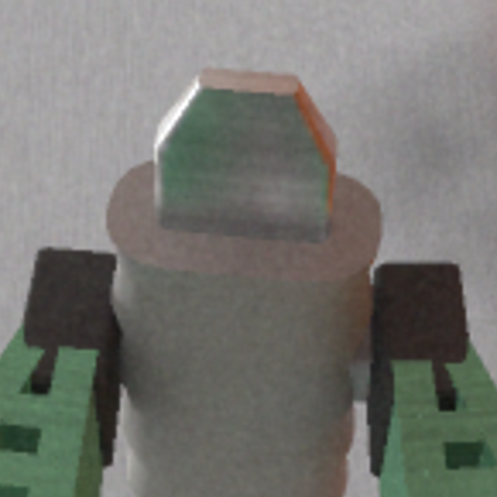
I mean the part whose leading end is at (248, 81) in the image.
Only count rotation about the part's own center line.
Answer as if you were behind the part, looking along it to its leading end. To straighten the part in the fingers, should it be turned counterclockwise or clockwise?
clockwise
